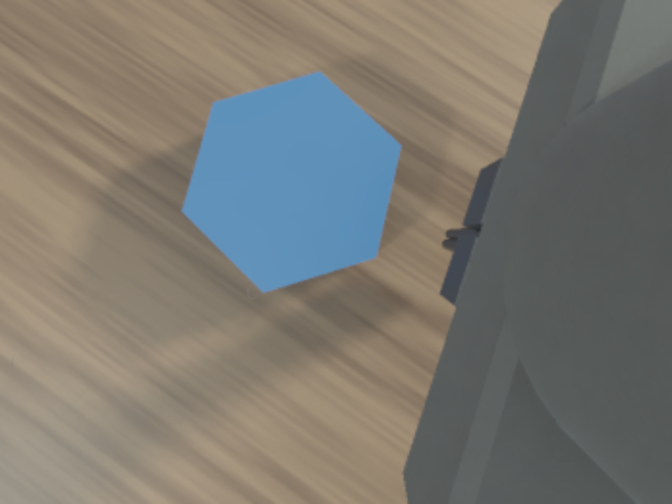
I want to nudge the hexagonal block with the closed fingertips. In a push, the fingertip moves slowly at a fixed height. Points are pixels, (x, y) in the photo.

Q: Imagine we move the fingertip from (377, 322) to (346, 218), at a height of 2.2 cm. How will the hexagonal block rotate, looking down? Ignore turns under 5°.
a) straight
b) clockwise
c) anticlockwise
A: c
